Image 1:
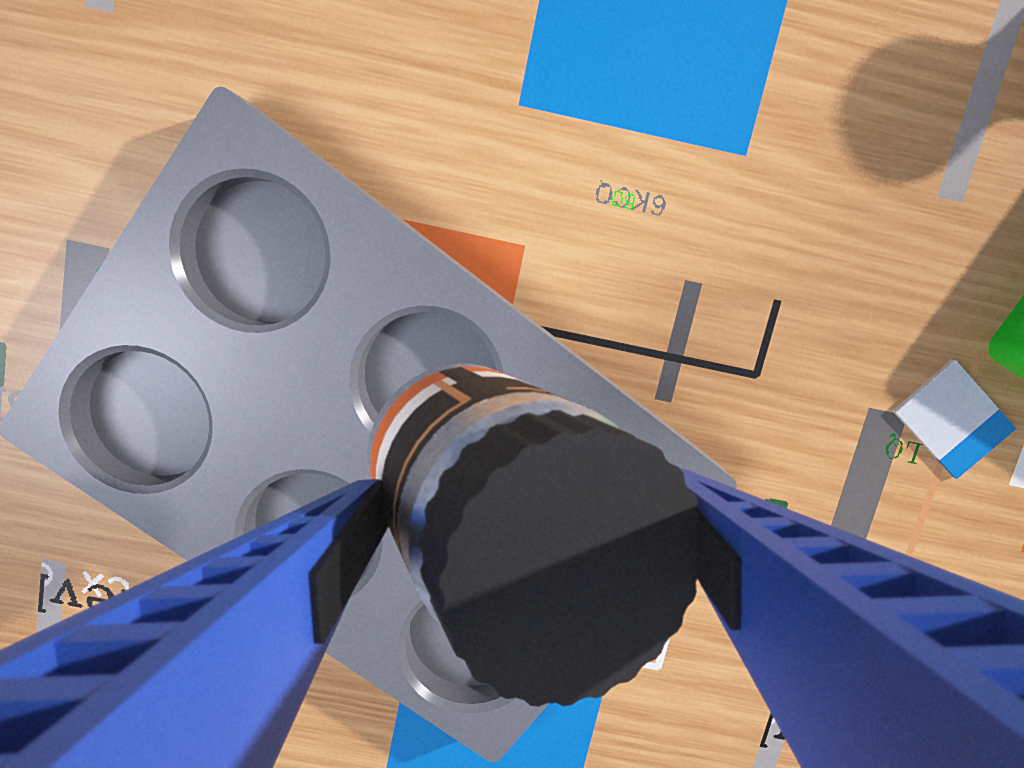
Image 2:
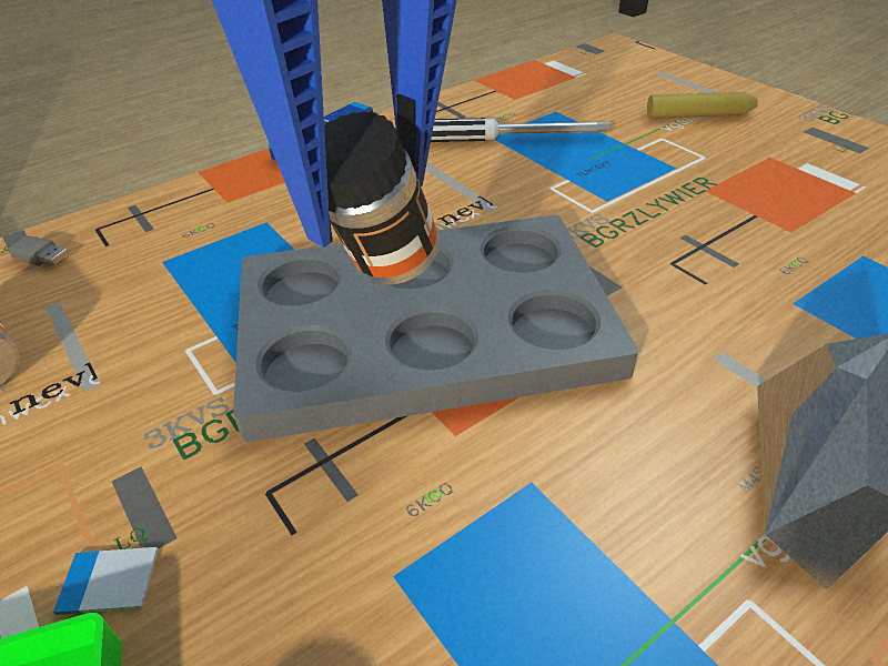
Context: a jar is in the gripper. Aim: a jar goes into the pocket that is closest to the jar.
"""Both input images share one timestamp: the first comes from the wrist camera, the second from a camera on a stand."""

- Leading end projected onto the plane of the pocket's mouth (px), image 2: (407, 348)
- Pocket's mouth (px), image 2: (431, 336)
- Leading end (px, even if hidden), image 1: (457, 451)
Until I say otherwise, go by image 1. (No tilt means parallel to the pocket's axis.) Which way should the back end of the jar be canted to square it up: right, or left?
It should be canted left.
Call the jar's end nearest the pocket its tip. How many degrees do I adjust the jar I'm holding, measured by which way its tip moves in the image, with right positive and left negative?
20°
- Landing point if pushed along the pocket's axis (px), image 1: (473, 395)
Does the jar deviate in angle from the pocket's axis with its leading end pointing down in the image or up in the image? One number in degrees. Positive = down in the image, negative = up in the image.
2
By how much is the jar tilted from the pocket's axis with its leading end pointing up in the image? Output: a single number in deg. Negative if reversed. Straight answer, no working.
-2
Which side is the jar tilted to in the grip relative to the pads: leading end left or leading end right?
Left
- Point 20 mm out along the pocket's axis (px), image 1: (416, 397)
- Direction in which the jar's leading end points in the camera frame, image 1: [-0.34, -0.15, 0.93]
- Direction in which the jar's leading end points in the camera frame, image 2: [0.23, 0.51, 0.83]
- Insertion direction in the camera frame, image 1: [0.00, -0.19, 0.98]
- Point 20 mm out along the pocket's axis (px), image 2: (429, 305)
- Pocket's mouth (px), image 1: (426, 383)
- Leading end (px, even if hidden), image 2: (397, 251)
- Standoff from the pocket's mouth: 57 mm
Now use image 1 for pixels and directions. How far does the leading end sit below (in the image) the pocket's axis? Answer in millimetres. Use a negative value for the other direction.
4
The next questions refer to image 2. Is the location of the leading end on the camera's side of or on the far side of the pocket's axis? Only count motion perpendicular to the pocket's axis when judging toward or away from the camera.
Camera's side
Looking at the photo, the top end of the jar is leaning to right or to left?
left
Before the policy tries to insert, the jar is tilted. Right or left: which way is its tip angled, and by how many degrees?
Right, 13 degrees
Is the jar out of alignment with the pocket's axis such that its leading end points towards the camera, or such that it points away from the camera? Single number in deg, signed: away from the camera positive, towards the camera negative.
15
